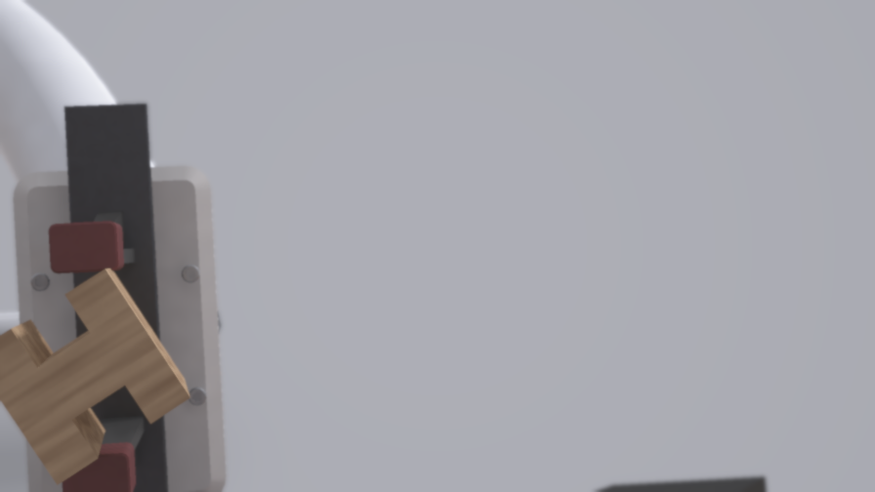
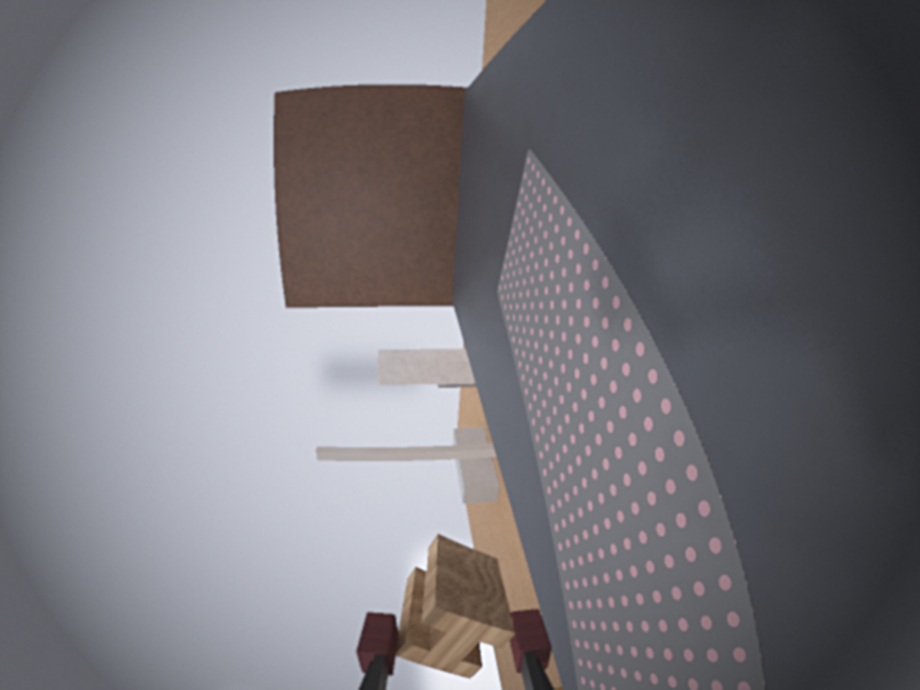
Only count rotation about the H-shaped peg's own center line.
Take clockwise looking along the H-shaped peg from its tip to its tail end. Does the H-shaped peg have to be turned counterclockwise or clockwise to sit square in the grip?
clockwise
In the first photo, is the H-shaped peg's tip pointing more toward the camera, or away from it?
toward
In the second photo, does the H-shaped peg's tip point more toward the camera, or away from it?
away
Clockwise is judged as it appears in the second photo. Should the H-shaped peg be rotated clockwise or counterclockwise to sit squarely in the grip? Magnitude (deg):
29.8° counterclockwise
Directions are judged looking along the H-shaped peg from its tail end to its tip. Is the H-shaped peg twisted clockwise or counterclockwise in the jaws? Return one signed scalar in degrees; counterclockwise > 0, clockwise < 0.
-29.8
